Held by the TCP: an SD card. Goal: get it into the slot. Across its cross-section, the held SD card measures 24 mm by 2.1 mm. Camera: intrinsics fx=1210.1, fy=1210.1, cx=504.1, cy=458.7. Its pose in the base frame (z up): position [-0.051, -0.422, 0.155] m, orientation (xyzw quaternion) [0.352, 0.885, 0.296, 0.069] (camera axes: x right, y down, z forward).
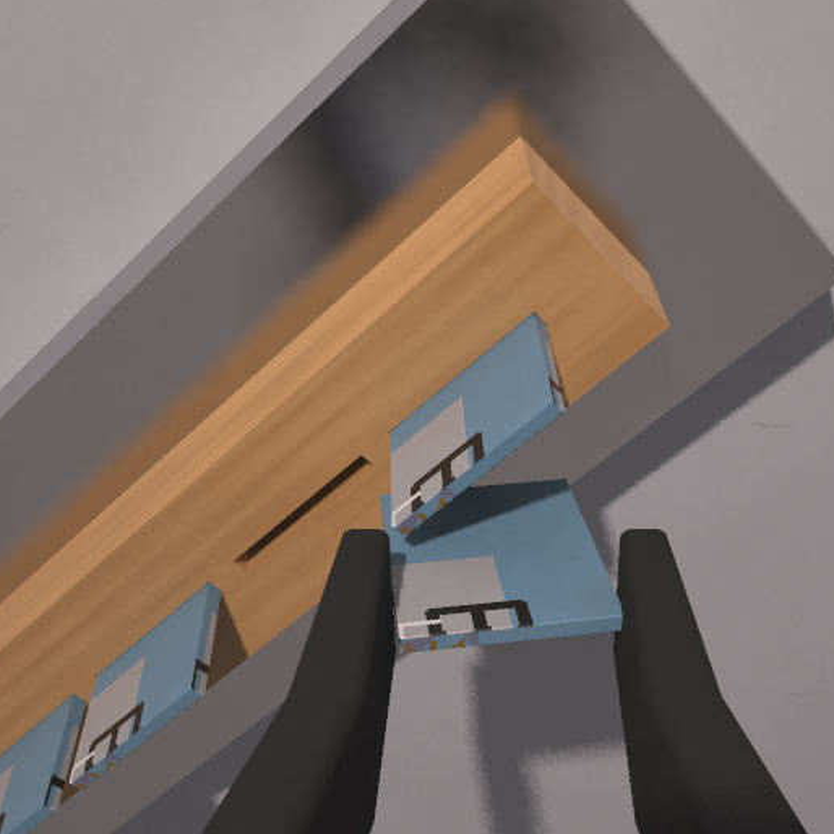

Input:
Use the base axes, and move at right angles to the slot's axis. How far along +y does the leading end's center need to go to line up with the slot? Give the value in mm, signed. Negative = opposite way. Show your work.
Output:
Move right ≈ -22.1 mm, along [-0.71, 0.70, 0.00]
Move farther from the camera ≈ 4.9 mm, along [0.70, 0.71, 0.00]
y: -22.1 × 0.7 + 4.9 × 0.71 = -12.0 mm
So: -12.0
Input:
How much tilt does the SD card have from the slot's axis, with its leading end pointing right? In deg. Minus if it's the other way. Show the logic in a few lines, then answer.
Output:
Leading end at (473, 493)
30 mm back along its center line: (511, 624)
If it were straight, that would be at (491, 658)
The difference has a component of 17.7 px right
At about 9.28 px/mm, that's 17.7 / 9.28 = 1.9 mm
Its back end leans asin(1.9 / 30) = 4° that way, so its leading end points left
So: -4
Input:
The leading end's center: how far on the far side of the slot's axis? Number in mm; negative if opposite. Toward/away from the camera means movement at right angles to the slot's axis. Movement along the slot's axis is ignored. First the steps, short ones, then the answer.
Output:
Leading end at (473, 493), slot at (302, 515)
Gap along the axis ≈ 2.3 mm
Pushed straight in, it lands at (472, 482)
Its miss has a component of 30.0 px closer to the camera
Scale that way ≈ 6.15 px/mm
Offset = 30.0 / 6.15 = 4.9 mm
So: -4.9
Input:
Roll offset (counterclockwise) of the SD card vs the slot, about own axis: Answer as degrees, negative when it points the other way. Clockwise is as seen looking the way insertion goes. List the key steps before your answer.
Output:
Across its leading end, its midline runs from (380, 501) to (565, 485)
Matched to the slot, that would run from (407, 553) to (541, 430)
So it's rolled about 42° clockwise
So: -42
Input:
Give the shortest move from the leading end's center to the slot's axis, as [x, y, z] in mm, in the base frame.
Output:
[19.2, -12.0, 0.0]
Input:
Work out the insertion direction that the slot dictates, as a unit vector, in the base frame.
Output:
[0.00, 0.00, -1.00]
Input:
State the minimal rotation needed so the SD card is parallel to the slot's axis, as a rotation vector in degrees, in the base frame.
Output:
[-4, 9, 0]
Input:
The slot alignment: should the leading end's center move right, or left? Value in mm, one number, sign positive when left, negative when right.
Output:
22.1
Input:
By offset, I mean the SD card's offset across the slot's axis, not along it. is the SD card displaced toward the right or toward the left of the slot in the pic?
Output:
toward the right
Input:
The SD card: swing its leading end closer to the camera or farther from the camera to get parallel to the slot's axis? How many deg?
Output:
9 deg closer
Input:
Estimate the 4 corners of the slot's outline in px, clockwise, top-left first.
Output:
(232, 561), (361, 455), (375, 466), (247, 571)
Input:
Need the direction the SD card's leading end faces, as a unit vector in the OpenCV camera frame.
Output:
[-0.16, -0.44, 0.88]
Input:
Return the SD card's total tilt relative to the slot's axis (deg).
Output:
9
